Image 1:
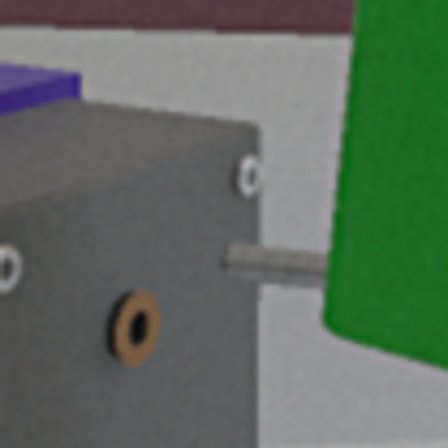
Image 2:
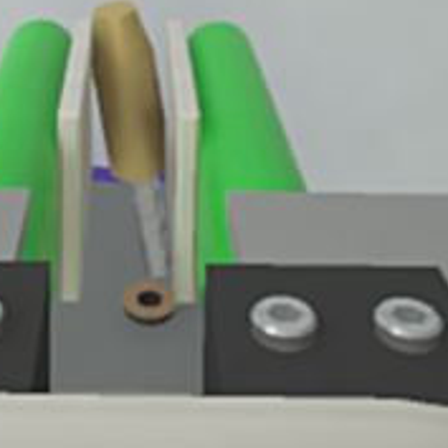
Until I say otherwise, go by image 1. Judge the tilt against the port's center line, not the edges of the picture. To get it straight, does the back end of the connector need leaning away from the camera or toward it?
Toward the camera
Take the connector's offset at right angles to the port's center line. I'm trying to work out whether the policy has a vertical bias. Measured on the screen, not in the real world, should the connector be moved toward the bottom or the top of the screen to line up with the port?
Bottom
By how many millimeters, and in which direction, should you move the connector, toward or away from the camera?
5 mm away from the camera
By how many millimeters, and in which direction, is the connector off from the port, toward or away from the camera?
5 mm toward the camera
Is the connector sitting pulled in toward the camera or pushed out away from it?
Pulled in toward the camera, 5 mm.
